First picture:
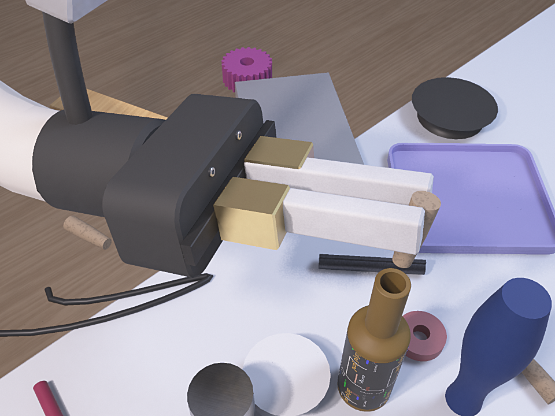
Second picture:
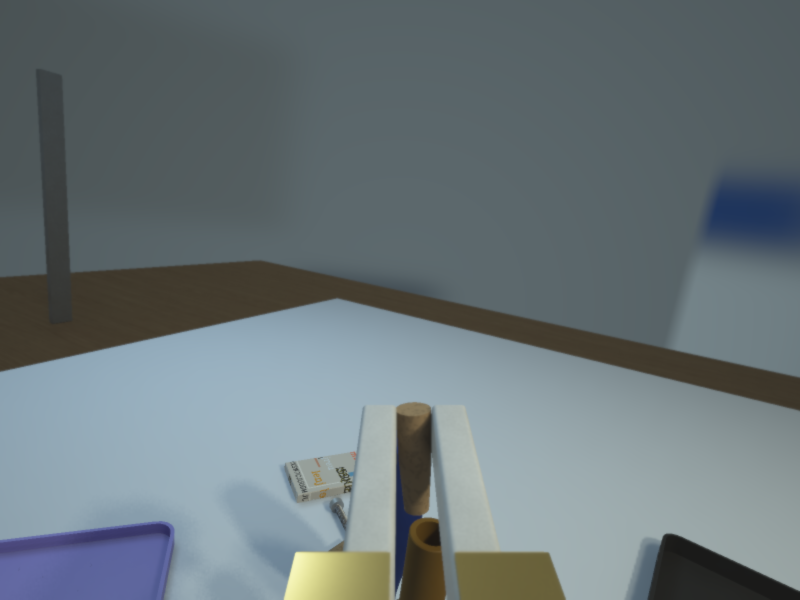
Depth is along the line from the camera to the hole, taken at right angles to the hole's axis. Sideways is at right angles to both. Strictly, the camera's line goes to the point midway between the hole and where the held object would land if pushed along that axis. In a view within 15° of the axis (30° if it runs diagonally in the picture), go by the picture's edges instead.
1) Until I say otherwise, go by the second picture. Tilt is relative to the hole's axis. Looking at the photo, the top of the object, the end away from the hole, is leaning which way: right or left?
left

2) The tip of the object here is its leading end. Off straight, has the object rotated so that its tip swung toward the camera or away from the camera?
Toward the camera

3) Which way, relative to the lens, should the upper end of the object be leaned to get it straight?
Toward the lens

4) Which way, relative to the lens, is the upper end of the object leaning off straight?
Away from the lens

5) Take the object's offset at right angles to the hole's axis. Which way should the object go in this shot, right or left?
It should go right.

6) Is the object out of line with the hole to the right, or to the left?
left
